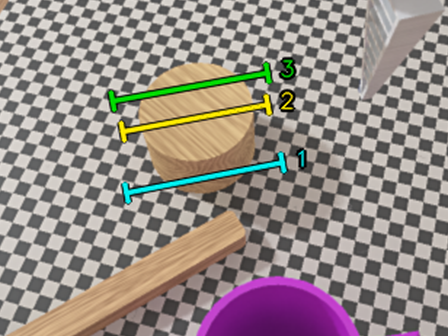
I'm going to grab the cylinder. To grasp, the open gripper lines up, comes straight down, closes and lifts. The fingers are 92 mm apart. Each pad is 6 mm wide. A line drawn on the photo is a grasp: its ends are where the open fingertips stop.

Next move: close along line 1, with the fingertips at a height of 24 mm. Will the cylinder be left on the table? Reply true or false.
true
